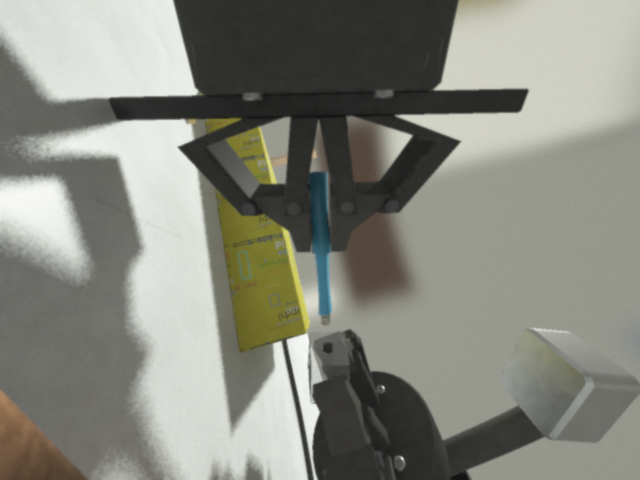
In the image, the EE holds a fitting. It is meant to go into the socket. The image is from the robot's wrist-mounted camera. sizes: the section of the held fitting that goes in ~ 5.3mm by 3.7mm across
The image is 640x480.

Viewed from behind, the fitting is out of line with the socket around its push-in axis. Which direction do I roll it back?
Counterclockwise
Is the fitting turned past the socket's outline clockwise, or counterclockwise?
clockwise
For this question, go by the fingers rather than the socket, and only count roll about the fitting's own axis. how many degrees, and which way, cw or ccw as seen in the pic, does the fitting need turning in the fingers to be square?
13° ccw
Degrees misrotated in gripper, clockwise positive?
+13°
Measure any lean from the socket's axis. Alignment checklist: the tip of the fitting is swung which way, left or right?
right
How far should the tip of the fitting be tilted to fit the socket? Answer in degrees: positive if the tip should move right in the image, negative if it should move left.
-2°
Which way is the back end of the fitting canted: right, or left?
It's canted left.
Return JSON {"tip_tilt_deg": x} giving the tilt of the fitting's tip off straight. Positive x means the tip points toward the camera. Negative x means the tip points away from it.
{"tip_tilt_deg": 16}
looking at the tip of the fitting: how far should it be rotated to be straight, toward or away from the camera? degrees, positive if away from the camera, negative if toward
+16°
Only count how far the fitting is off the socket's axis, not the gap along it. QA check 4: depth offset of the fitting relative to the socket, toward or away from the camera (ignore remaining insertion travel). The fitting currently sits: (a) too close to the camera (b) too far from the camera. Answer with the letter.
b
